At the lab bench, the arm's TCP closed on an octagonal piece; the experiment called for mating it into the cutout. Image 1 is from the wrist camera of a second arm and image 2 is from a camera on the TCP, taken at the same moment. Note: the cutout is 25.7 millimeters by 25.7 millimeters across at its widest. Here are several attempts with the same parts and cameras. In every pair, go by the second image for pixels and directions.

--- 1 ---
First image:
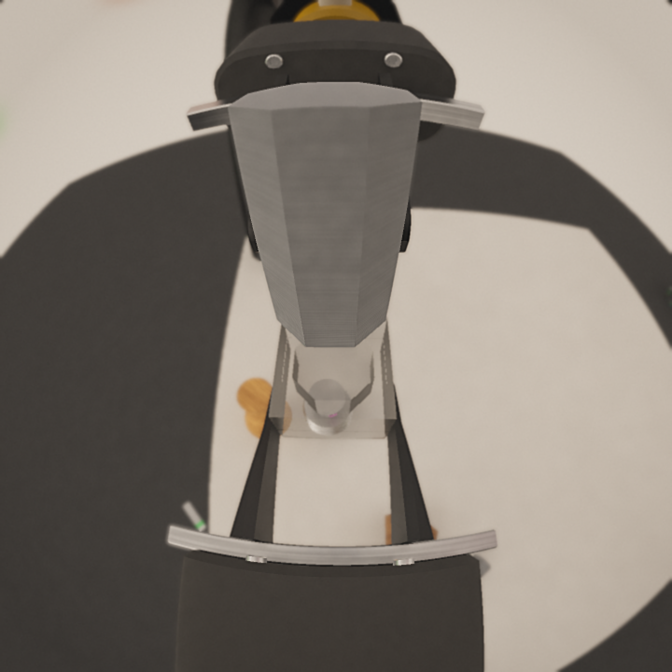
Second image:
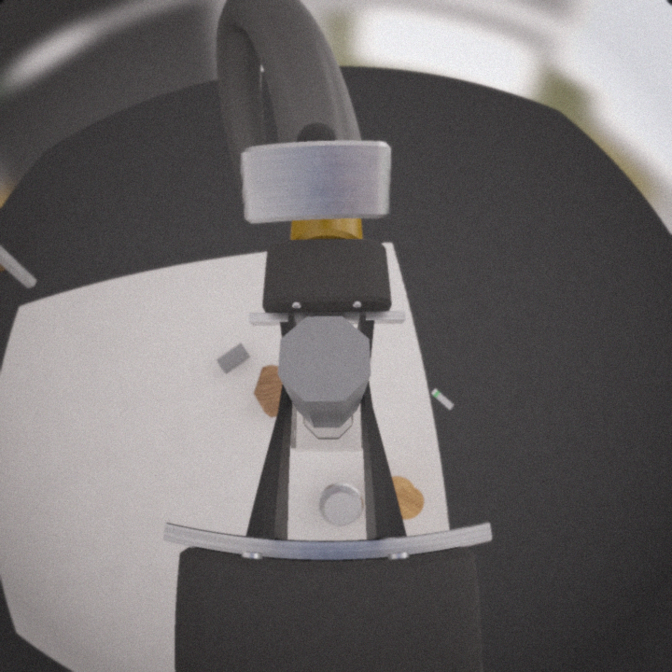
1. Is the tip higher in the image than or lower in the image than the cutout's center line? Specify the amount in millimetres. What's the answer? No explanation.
0 mm
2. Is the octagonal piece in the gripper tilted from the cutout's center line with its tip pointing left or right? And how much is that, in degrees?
0 degrees
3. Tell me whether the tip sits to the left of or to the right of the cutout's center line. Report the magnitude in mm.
0 mm
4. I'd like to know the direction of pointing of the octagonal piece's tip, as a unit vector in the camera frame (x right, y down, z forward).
[-0.01, 0.43, 0.90]

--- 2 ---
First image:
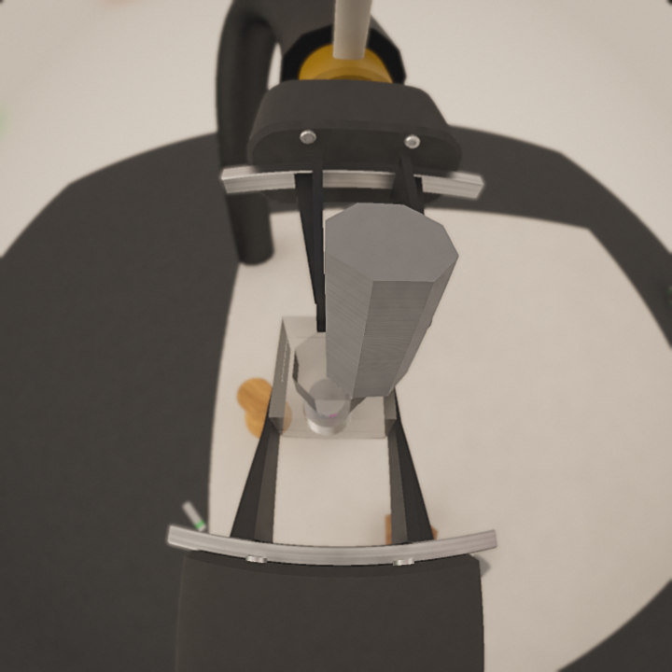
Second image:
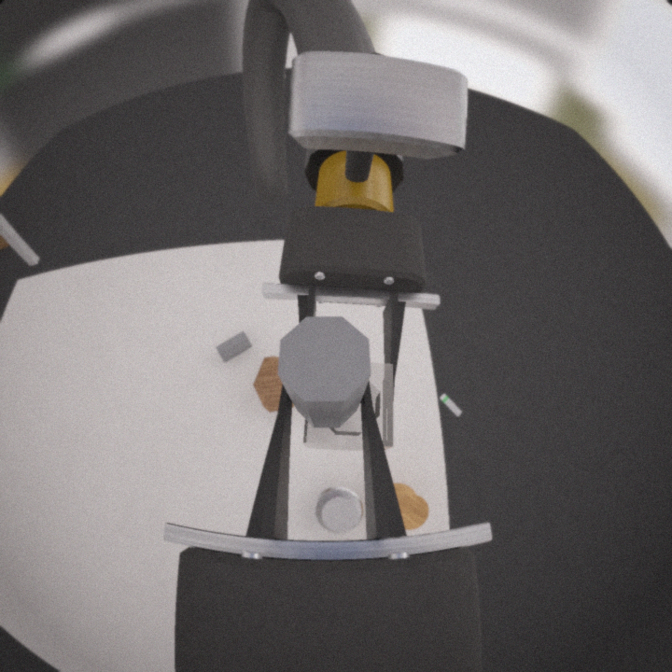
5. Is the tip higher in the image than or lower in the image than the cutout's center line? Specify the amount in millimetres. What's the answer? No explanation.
Higher, 1 mm
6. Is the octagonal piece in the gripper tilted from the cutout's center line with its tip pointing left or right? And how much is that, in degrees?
Right, 2 degrees
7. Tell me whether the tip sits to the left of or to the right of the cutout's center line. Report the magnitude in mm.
Left, 10 mm
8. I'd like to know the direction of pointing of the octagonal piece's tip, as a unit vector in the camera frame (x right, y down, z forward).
[-0.01, 0.43, 0.90]

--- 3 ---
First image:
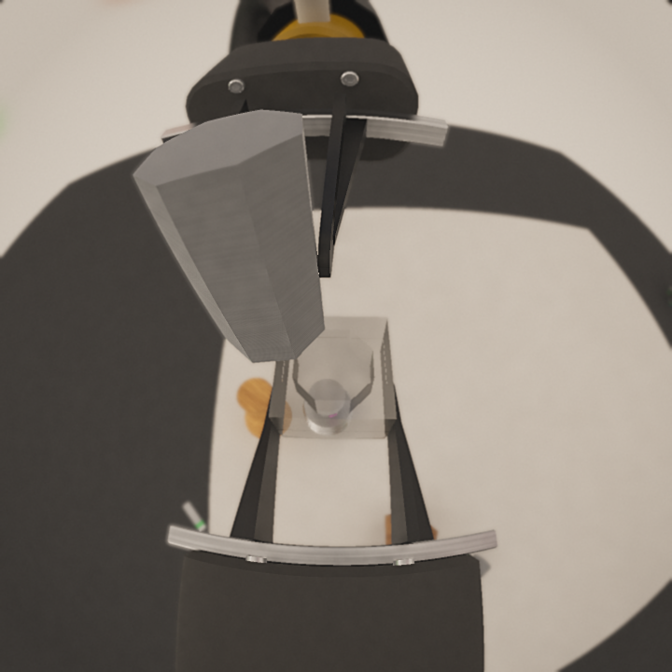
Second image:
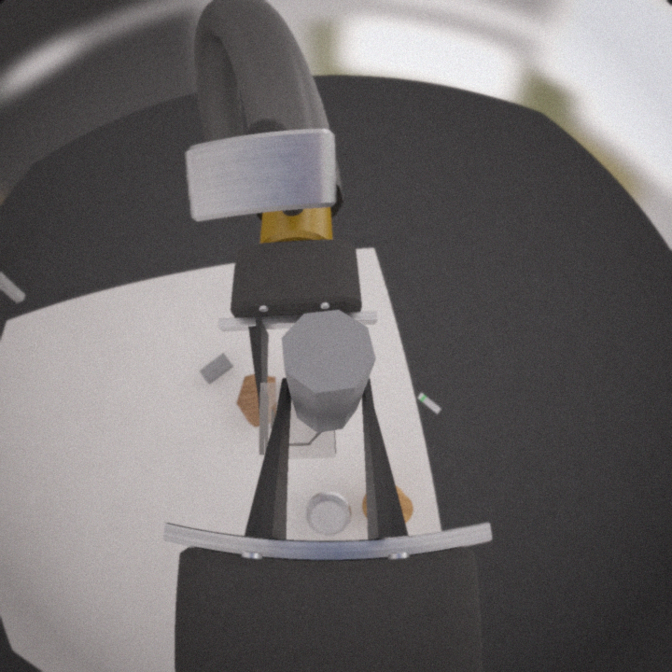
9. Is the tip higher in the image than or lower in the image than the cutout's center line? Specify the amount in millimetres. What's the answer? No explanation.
Higher, 1 mm
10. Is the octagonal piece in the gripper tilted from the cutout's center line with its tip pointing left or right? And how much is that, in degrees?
Left, 1 degree
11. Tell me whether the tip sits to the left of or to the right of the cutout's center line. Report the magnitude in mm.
Right, 14 mm
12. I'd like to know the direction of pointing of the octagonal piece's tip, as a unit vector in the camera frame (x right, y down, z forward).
[-0.05, 0.50, 0.86]

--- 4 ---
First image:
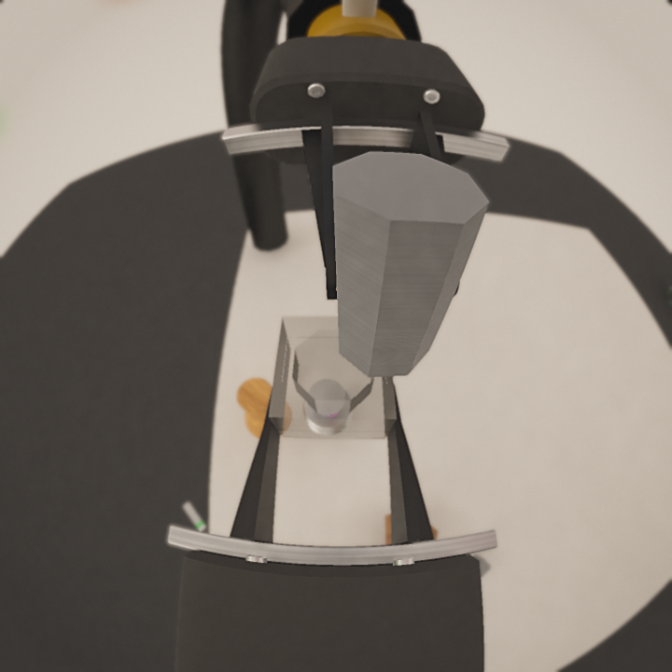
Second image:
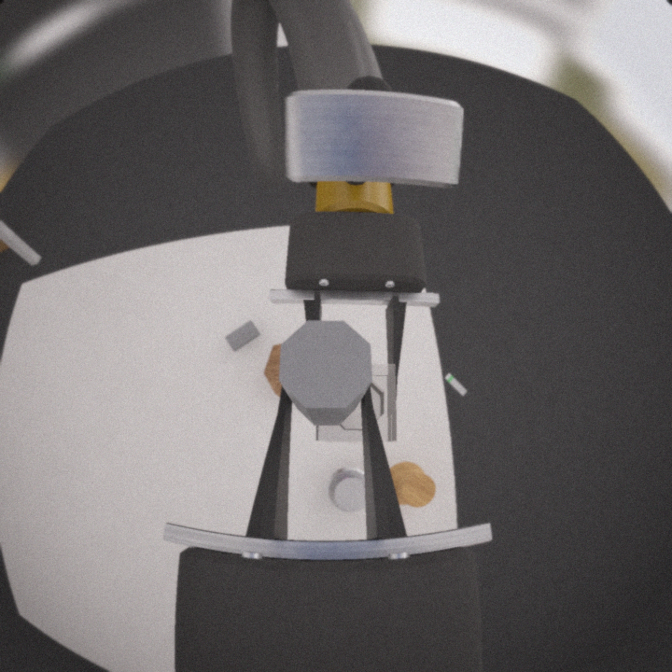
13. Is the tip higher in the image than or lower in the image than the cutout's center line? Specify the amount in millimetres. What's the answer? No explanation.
0 mm
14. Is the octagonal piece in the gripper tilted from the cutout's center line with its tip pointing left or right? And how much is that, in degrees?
Left, 1 degree
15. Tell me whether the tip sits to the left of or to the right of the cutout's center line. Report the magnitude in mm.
Left, 14 mm
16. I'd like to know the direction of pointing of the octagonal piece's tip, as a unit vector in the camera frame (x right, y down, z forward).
[-0.02, 0.37, 0.93]

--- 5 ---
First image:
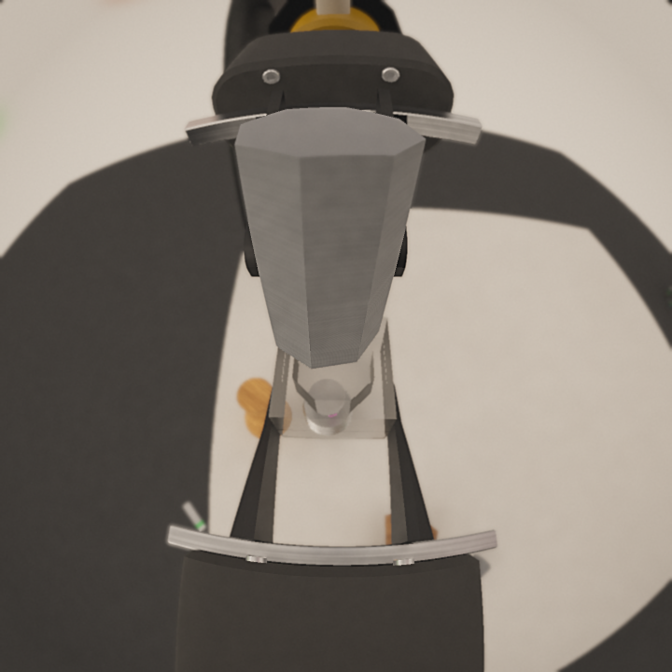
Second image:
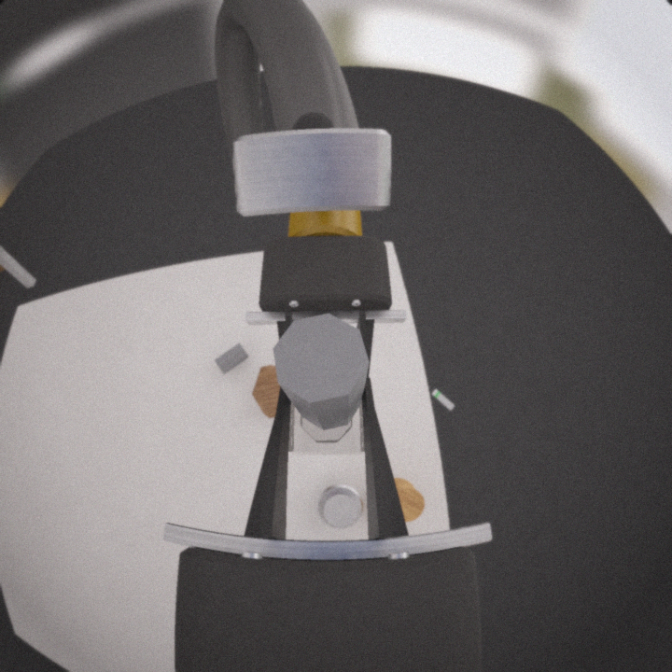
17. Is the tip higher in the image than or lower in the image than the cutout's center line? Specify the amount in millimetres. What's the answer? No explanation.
Higher, 2 mm
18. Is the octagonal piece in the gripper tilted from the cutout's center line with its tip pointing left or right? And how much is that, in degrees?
Right, 3 degrees
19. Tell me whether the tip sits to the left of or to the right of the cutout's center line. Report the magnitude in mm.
Right, 2 mm
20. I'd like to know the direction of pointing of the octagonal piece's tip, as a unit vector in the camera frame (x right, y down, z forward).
[0.04, 0.44, 0.90]

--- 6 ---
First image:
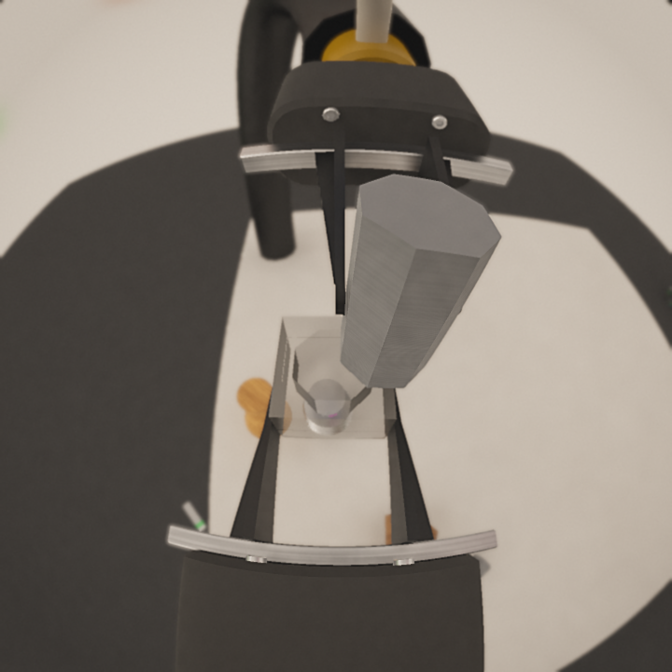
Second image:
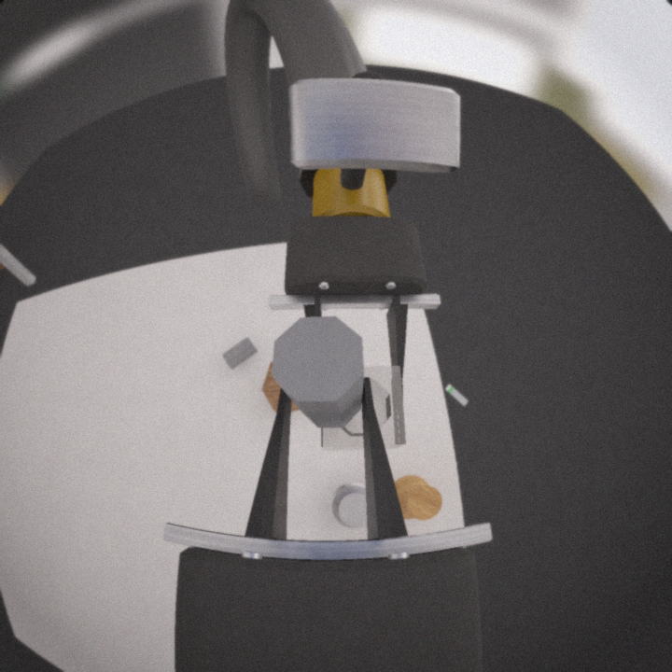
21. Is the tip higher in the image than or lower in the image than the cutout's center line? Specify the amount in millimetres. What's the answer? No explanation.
Higher, 1 mm
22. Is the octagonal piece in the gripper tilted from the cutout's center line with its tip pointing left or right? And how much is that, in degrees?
Right, 4 degrees
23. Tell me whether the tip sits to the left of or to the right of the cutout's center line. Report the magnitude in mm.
Left, 15 mm
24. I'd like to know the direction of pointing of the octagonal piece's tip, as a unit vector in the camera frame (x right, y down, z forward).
[0.06, 0.43, 0.90]
